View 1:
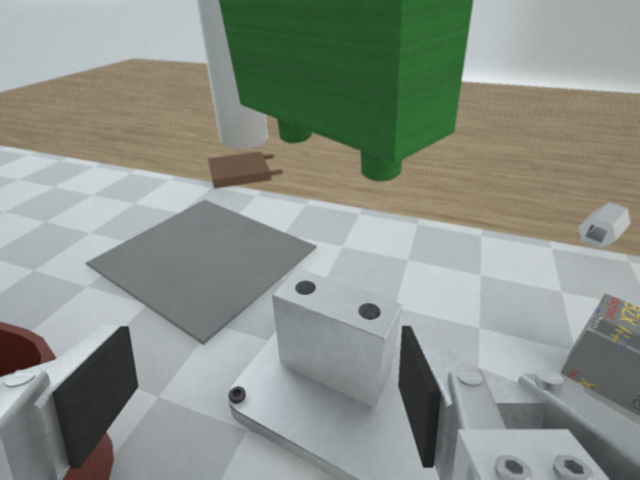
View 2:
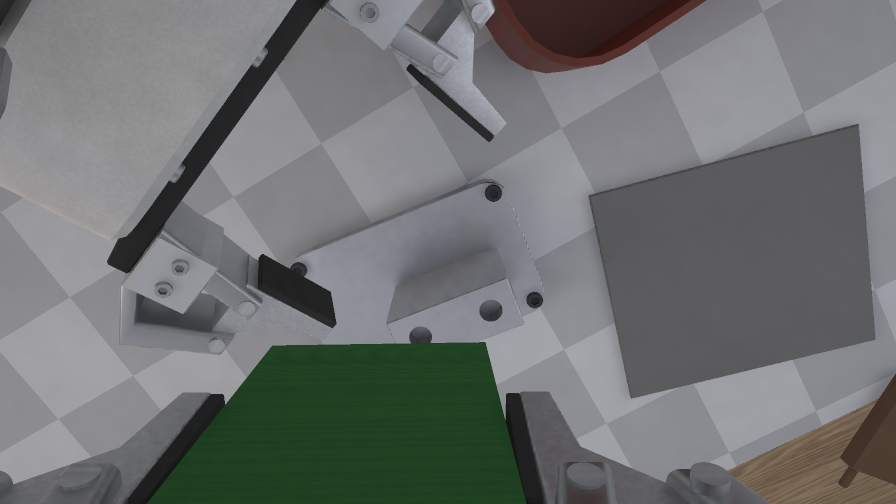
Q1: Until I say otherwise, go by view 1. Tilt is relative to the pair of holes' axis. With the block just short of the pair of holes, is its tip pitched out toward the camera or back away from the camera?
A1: Back away from the camera

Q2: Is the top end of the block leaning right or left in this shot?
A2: Left.

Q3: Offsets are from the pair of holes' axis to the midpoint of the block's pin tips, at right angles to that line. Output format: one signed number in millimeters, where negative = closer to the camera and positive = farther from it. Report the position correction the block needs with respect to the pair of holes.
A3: 25.2

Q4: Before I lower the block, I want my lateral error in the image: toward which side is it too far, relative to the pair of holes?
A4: The left.

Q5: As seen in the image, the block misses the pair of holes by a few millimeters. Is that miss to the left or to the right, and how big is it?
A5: To the left, 1.3 mm

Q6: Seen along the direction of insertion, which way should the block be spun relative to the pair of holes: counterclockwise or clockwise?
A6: It should be spun counterclockwise.
